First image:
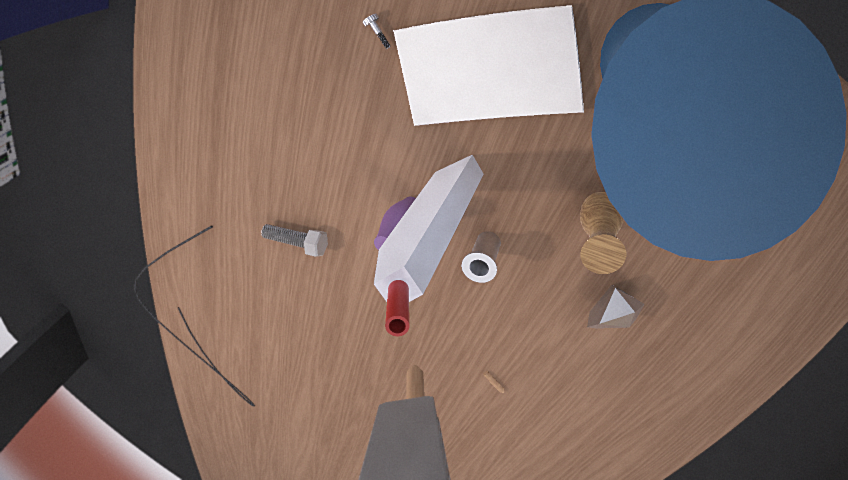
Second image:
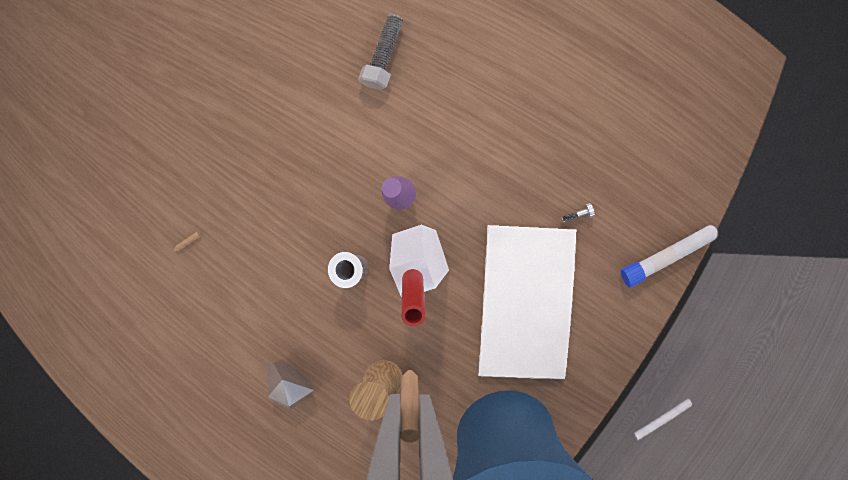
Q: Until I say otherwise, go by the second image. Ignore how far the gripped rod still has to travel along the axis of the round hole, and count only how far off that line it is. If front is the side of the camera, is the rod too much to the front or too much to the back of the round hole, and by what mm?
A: Too much to the back, 5.5 mm.
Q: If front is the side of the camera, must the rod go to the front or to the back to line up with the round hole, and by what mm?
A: To the front, 5.5 mm.
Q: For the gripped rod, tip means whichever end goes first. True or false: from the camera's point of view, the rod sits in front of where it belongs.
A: False
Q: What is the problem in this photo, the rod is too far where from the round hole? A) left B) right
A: A
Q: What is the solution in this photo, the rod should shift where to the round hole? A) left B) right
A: B
